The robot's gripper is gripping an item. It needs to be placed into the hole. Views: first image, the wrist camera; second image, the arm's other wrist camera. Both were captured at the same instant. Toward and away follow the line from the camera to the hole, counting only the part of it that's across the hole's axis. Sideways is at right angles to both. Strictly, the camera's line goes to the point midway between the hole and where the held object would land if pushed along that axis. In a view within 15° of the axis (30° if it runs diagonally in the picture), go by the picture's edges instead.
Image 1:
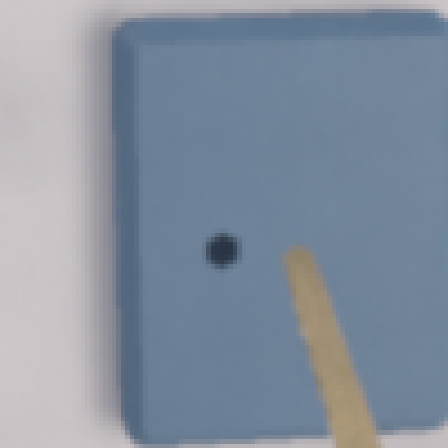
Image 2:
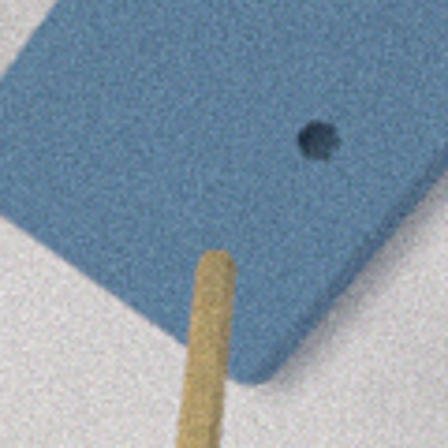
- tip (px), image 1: [298, 260]
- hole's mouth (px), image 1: [222, 251]
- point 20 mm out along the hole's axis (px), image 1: [252, 304]
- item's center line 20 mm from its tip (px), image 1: [317, 319]
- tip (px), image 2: [217, 264]
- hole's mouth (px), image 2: [318, 141]
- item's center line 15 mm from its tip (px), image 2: [207, 353]
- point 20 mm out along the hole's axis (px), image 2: [298, 225]
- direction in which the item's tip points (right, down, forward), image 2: [0.15, -0.46, 0.87]
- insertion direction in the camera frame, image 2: [0.21, -0.40, 0.89]
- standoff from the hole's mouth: 24.0 mm
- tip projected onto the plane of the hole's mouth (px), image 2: [248, 161]
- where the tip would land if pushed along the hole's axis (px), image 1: [257, 201]
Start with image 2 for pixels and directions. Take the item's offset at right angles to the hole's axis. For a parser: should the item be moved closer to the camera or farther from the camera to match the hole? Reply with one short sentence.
It should be moved closer to the camera.
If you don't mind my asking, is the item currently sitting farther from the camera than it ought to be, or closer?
farther
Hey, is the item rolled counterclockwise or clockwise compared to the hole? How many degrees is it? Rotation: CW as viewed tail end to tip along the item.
5° counterclockwise
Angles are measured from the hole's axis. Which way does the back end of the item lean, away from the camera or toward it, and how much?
Away from the camera, 3 degrees.
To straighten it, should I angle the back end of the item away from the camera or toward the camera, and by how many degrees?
Toward the camera, 3 degrees
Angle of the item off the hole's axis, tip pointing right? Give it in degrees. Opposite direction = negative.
-5
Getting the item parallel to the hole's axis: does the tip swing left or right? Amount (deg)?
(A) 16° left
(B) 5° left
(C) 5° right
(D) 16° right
C
